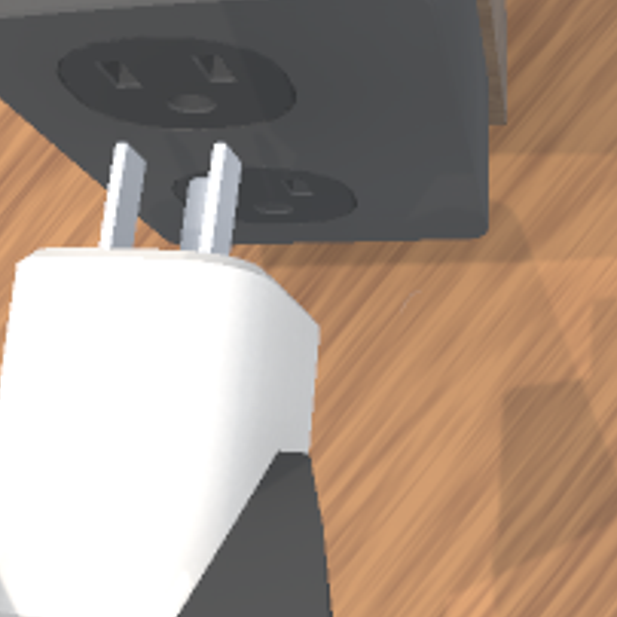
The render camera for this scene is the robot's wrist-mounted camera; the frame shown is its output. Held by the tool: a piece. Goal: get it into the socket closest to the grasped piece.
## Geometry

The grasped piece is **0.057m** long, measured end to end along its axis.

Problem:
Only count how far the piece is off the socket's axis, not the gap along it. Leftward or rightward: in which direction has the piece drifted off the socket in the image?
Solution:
Rightward

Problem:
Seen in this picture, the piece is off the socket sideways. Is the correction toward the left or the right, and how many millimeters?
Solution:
Toward the left, 2.7 mm

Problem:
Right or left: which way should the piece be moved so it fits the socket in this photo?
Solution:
left

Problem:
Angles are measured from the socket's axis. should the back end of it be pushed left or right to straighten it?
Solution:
right
